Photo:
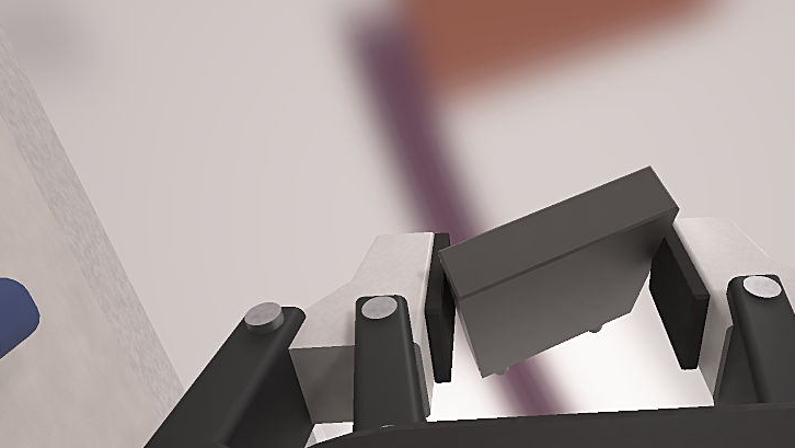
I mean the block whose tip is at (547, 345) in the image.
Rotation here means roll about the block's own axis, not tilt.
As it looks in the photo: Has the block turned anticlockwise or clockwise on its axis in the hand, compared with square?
anticlockwise
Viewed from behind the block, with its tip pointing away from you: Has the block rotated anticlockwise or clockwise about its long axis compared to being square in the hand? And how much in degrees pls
anticlockwise, 21 degrees
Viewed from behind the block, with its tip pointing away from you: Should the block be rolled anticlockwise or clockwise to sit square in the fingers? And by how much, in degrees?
clockwise, 21 degrees
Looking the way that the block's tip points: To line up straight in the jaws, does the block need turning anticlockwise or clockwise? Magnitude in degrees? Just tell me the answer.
clockwise, 21 degrees
